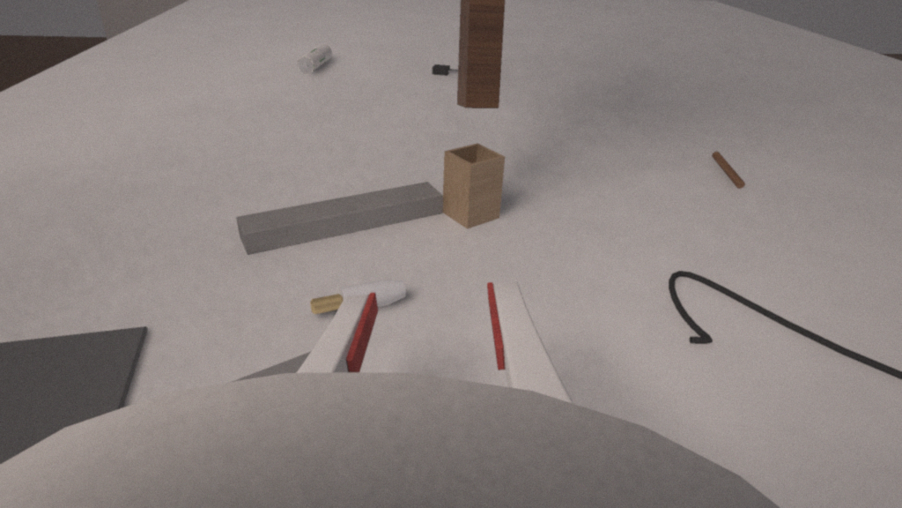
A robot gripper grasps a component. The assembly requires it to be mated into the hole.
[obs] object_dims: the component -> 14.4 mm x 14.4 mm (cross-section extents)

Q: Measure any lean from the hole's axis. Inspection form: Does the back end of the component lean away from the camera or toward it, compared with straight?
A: The back end leans 12.0° away from the camera.
